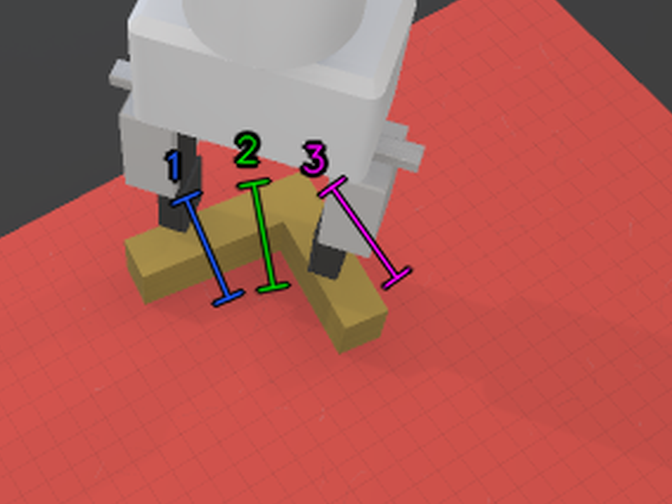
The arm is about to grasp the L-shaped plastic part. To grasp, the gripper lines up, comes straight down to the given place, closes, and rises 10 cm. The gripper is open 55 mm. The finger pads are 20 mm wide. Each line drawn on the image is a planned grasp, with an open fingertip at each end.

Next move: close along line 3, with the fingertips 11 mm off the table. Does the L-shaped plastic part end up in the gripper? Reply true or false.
false
